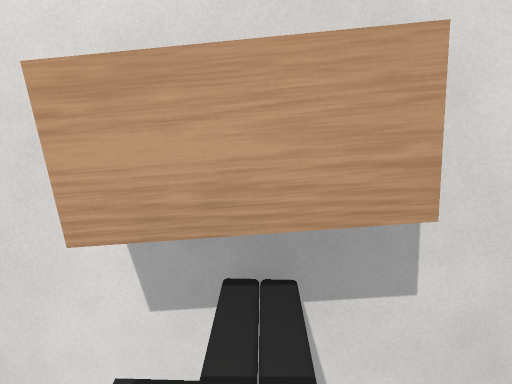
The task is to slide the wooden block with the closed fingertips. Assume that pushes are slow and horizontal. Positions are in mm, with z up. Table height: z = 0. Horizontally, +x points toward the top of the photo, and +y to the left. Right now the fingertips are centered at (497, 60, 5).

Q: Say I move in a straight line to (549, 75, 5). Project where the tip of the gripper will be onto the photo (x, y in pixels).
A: (199, 120)

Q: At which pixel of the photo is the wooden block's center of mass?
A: (242, 139)

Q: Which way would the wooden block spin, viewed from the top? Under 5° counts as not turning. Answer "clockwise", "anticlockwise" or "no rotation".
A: clockwise
